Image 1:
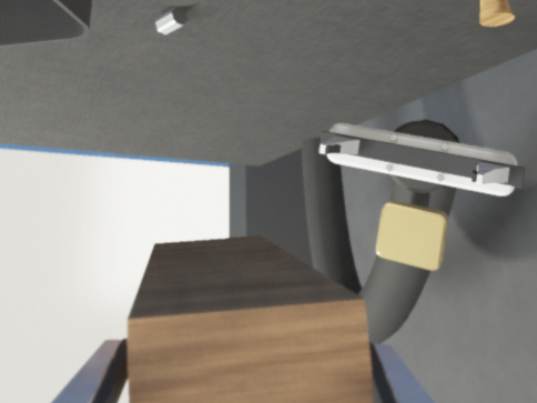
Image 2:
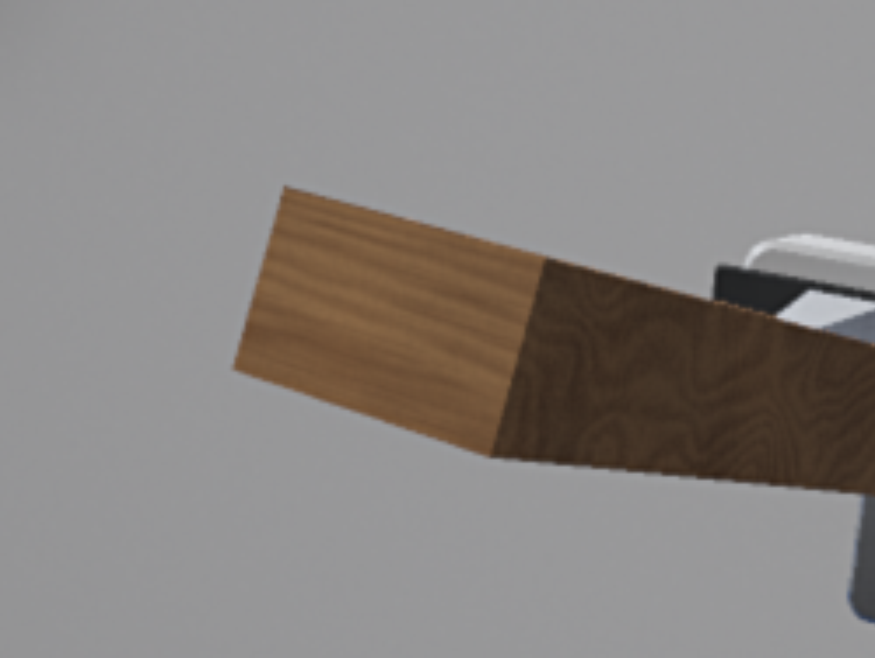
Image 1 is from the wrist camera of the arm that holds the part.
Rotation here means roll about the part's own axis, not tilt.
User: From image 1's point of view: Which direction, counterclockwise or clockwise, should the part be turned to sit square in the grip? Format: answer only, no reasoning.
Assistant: Clockwise

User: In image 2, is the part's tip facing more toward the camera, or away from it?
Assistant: Toward
